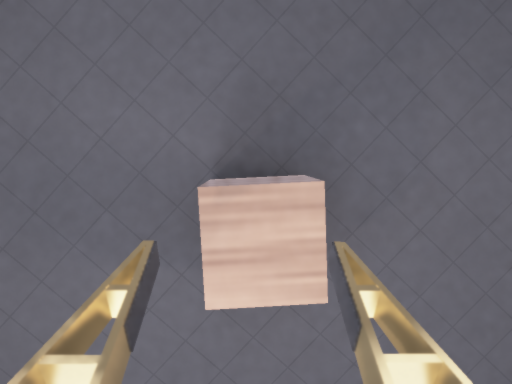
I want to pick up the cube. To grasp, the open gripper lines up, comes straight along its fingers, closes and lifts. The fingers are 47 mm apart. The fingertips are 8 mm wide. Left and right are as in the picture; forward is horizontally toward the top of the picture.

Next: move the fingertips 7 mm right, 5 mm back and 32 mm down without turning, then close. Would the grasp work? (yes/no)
yes
